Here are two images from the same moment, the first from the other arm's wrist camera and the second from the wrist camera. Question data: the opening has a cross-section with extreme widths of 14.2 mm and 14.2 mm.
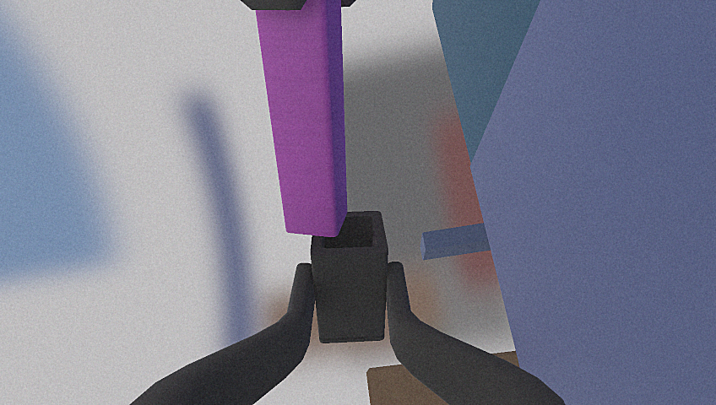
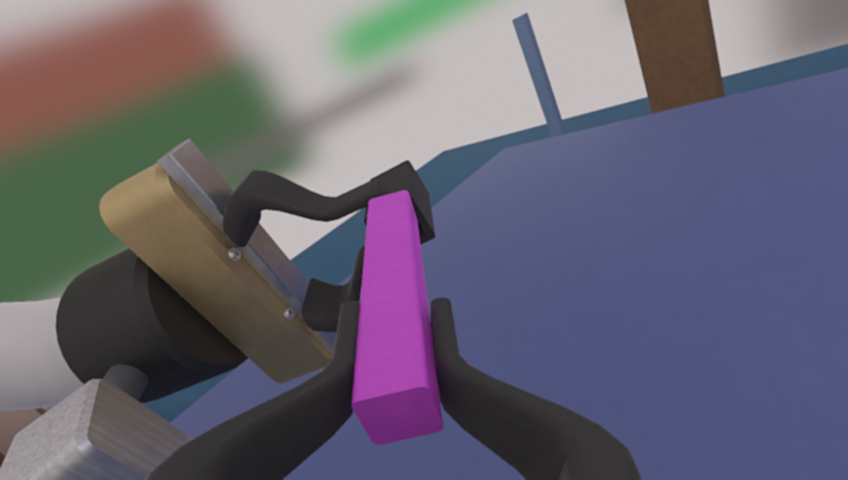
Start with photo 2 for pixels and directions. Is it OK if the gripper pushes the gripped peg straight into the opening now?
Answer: Not yet. Roll the gripped peg 13° counterclockwise, as seen from its back end. Move the gripped peg 2.4 mm right and 8.1 mm away from the camera. Then push it straight in.
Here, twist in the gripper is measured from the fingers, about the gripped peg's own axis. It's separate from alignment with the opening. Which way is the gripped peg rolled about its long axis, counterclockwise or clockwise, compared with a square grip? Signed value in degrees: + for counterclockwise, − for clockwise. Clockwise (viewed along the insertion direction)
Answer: 15
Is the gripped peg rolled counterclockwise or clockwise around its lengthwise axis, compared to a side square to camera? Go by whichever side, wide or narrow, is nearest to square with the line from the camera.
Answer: counterclockwise
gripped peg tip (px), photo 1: [317, 220]
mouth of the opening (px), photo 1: [348, 231]
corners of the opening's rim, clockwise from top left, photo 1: [323, 217], [372, 215], [377, 246], [321, 248]
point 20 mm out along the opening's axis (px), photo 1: [346, 163]
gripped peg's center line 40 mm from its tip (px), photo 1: [304, 61]
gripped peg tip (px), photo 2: [393, 212]
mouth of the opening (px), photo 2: [400, 228]
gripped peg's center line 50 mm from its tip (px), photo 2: [396, 312]
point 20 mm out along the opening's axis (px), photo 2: [400, 261]
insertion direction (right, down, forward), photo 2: [-0.06, -0.54, 0.84]
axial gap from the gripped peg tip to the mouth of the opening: 2.5 mm
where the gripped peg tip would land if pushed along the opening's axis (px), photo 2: [393, 208]
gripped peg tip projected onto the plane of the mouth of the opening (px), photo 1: [318, 228]
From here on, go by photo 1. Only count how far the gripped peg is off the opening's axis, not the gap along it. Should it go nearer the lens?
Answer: Yes
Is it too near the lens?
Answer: No
